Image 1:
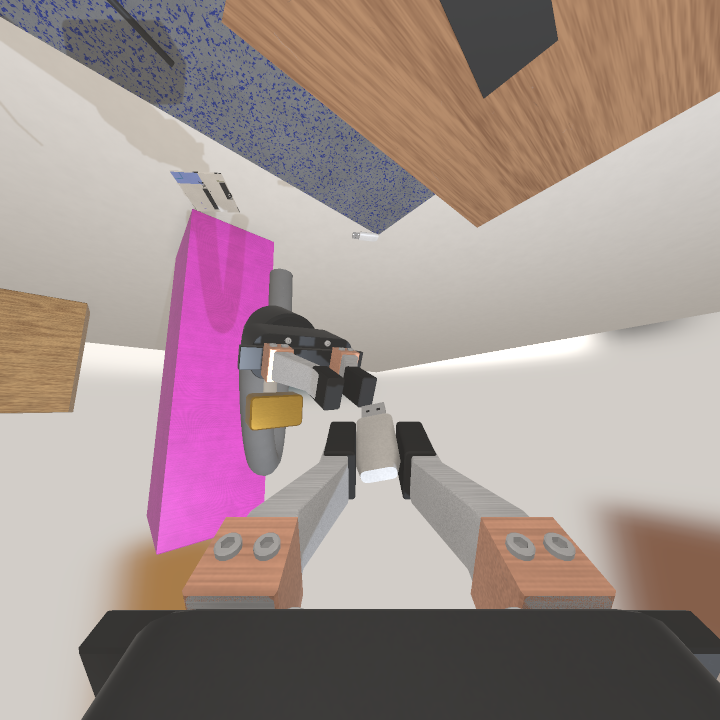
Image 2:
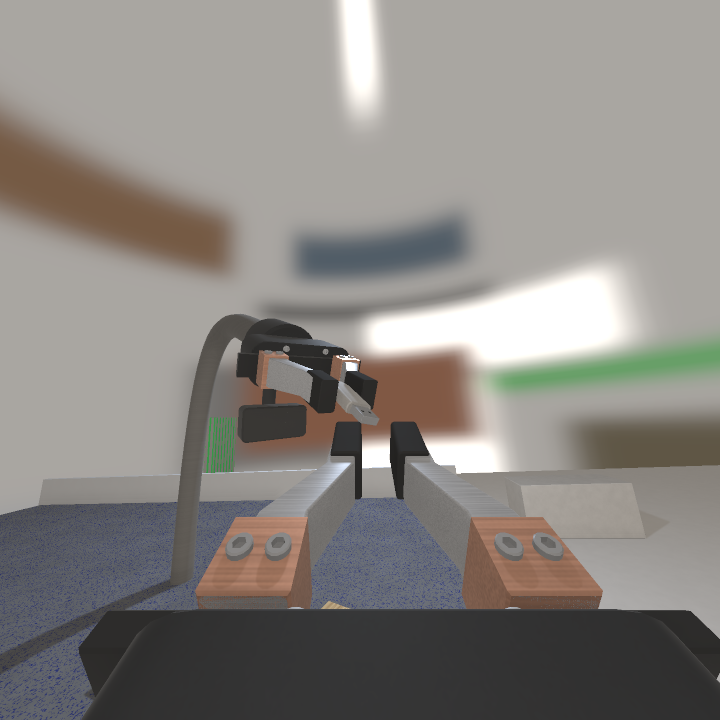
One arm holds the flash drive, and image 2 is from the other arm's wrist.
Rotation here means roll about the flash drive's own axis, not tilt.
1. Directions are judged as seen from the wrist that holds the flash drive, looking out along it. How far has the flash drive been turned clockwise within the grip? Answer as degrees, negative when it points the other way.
-13.5
